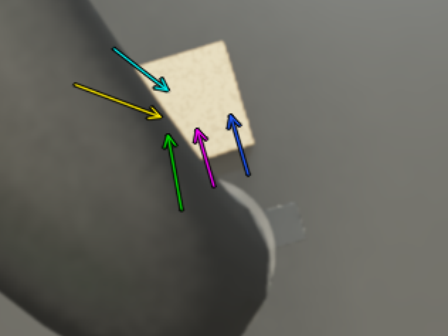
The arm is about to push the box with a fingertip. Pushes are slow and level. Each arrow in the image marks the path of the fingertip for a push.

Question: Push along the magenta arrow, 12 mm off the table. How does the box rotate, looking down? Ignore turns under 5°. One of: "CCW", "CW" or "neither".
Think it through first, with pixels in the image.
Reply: The push goes from [214, 186] to [197, 129].
In the image, it goes mostly up.
The center of mass is at [190, 107].
The push's line passes through the center of mass.
Pushing up, through the center of mass, slides it with almost no turn.
Answer: neither
